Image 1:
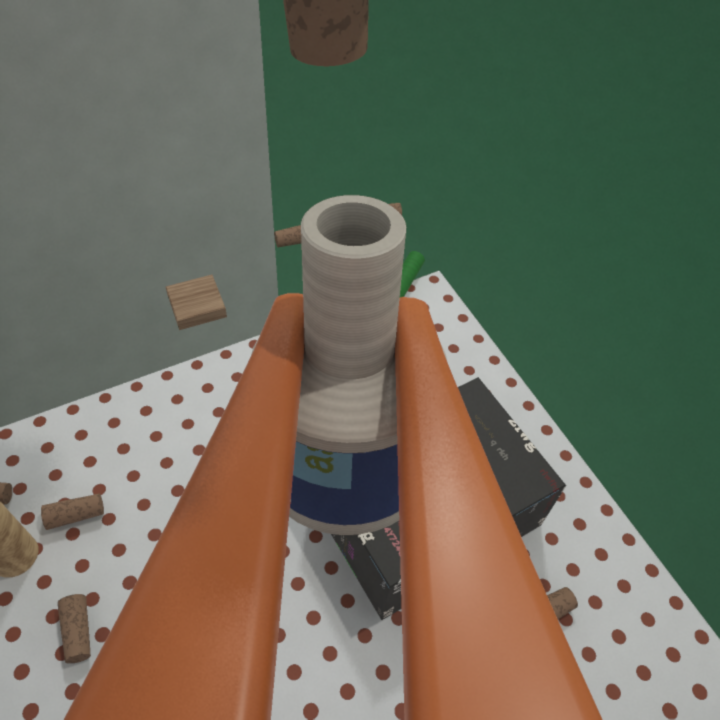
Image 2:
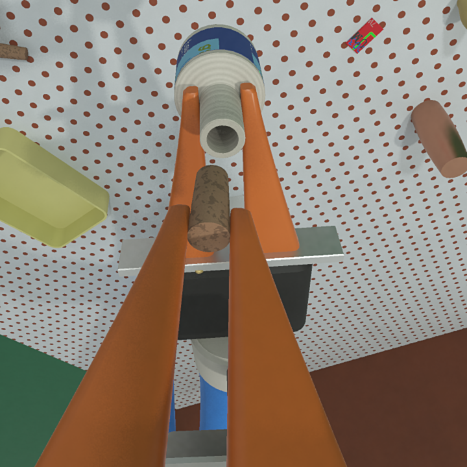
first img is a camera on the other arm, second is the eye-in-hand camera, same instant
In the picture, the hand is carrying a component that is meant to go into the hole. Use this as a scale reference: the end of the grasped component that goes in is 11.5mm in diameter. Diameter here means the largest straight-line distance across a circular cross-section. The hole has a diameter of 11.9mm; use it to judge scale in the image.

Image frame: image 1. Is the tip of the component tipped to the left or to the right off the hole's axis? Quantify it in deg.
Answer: 3 deg right
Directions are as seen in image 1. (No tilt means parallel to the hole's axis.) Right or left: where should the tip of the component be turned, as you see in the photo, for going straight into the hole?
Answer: left
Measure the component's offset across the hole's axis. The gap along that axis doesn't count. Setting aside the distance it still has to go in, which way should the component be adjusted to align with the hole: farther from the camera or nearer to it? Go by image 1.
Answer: Nearer
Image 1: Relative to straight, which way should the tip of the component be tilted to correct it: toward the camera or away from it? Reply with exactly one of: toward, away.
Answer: toward
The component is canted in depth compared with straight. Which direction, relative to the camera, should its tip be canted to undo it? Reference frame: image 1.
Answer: Toward the camera
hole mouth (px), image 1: [353, 223]
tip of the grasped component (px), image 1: [328, 47]
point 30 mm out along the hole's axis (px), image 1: [359, 30]
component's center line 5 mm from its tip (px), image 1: [326, 9]
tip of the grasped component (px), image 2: [212, 177]
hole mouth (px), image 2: [222, 139]
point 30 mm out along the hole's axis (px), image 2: [225, 190]
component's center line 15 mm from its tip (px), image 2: [210, 209]
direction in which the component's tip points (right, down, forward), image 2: [0.00, -0.72, 0.70]
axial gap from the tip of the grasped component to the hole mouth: 27 mm
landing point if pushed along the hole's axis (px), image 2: [210, 134]
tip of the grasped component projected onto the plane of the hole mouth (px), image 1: [328, 213]
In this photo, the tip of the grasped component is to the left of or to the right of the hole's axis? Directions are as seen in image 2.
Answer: left
